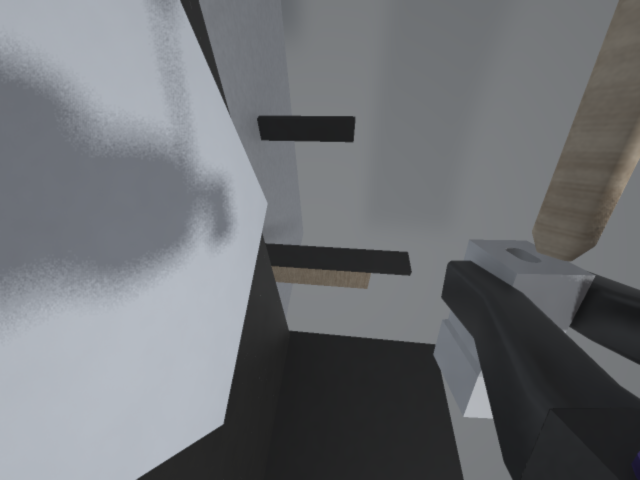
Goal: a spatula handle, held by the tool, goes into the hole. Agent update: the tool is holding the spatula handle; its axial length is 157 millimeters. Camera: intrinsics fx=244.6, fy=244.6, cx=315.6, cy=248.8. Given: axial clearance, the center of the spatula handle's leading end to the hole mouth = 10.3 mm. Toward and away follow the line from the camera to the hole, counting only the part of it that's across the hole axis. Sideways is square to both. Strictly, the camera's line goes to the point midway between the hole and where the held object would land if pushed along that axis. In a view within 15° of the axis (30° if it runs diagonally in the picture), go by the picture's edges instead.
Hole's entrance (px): (522, 254)
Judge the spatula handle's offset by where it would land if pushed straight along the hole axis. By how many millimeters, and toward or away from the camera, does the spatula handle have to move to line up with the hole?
26 mm away from the camera.
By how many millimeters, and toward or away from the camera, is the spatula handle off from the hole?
26 mm toward the camera.
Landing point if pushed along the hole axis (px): (536, 295)
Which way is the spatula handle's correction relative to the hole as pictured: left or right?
Left
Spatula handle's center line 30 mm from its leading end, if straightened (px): (623, 91)
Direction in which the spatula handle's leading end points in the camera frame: [0.00, 0.92, 0.40]
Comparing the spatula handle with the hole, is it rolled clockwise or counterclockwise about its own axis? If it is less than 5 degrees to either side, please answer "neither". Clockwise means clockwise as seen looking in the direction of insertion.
Counterclockwise
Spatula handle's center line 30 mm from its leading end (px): (624, 91)
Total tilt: 0 degrees
